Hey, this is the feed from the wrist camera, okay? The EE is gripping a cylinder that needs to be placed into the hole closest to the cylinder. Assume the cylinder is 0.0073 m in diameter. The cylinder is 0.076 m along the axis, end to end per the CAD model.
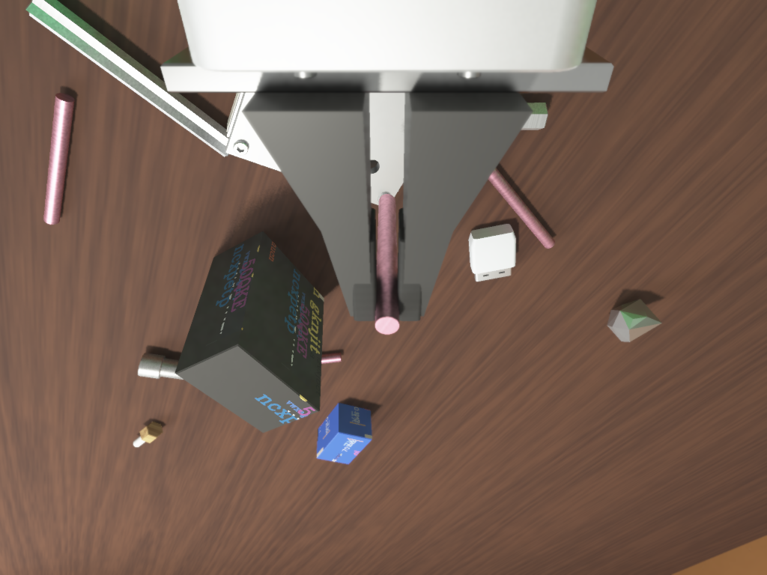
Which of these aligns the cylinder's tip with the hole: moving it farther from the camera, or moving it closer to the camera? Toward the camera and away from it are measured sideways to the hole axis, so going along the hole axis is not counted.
Farther
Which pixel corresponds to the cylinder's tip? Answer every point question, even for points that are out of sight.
x=387, y=201
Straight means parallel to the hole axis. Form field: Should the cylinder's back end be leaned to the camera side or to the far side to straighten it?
The back end should be leaned 9° to the far side.
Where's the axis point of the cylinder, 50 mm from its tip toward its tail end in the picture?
x=387, y=272
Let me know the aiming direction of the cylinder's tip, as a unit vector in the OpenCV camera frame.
[0.00, -0.63, 0.77]
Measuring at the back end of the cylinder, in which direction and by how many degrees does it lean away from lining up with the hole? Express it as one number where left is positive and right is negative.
+9°
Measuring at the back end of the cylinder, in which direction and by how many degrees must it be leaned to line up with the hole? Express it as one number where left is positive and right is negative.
-9°
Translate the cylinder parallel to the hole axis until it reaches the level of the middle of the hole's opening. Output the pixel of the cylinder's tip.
x=372, y=157
